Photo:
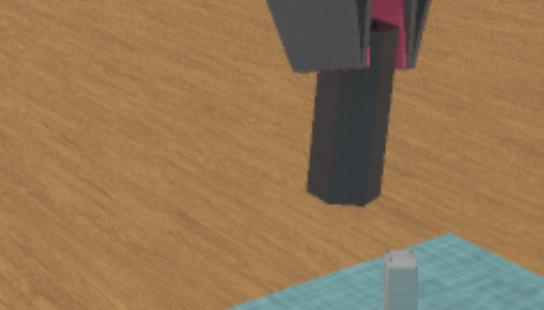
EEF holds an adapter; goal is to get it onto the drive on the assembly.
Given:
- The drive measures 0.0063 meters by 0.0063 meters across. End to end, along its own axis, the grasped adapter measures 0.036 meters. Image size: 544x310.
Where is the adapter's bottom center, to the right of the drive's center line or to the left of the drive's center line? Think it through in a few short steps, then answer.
Bottom at (342, 194), drive at (400, 254)
Gap along the axis ≈ 12.6 mm
Pushed straight on, it lands at (343, 250)
Its miss has a component of 56.5 px to the left
Scale that way ≈ 4.94 px/mm
Offset = 56.5 / 4.94 = 11.4 mm
Answer: Left
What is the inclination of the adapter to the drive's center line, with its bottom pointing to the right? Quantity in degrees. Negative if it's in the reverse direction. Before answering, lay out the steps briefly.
Bottom at (342, 194)
20 mm back along its center line: (352, 100)
If it were straight, that would be at (341, 102)
The difference has a component of 11.3 px to the right
At about 5.1 px/mm, that's 11.3 / 5.1 = 2.2 mm
Its tail end leans asin(2.2 / 20) = 6° that way, so its bottom points to the left
Answer: -6
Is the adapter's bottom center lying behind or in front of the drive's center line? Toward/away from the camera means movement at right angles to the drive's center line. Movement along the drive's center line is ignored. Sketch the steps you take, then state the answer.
Bottom at (342, 194), drive at (400, 254)
Gap along the axis ≈ 12.6 mm
Pushed straight on, it lands at (343, 250)
Its miss has a component of 3.6 px away from the viewer
Scale that way ≈ 2.12 px/mm
Offset = 3.6 / 2.12 = 1.7 mm
Answer: Behind
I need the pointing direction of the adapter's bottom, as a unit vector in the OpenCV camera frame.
[-0.04, 0.95, 0.31]
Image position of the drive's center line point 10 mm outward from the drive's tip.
(400, 209)
